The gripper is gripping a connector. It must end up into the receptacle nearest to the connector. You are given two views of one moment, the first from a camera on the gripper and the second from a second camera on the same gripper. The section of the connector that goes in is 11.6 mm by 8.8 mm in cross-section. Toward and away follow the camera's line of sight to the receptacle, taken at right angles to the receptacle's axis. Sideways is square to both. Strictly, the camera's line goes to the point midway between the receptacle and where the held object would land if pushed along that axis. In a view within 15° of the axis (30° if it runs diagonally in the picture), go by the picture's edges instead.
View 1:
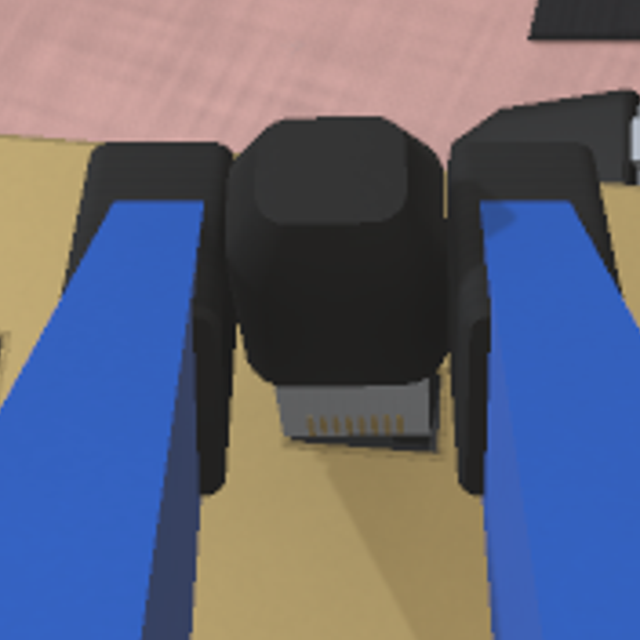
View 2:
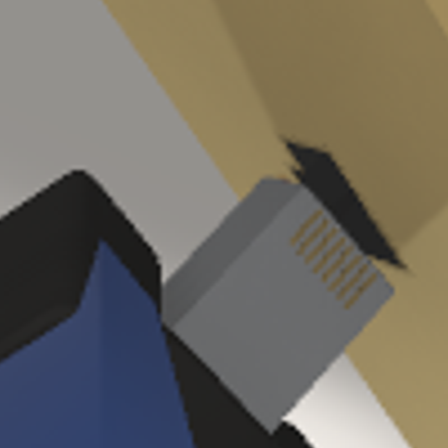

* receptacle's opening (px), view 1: (366, 407)
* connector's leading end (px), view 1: (356, 397)
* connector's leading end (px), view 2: (330, 231)
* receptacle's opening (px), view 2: (343, 203)
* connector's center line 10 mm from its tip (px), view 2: (245, 326)
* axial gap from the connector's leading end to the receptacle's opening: 2 mm
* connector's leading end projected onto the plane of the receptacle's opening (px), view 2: (350, 212)
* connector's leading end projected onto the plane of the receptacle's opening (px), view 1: (355, 408)

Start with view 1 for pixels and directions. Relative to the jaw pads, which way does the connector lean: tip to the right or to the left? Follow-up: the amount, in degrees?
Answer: 3° right

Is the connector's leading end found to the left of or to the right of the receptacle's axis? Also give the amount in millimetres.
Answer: 1 mm left

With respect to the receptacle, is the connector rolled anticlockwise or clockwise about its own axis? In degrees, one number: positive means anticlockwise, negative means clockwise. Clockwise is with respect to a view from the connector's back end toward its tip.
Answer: 4

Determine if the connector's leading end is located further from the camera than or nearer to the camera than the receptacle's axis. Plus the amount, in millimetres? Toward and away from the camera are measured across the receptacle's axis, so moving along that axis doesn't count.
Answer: 0 mm

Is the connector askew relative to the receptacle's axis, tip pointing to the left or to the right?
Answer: right

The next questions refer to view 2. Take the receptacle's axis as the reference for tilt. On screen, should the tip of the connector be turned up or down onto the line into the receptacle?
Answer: down

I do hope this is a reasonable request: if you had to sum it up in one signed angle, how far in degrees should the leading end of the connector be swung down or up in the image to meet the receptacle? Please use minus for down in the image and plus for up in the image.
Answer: -4°
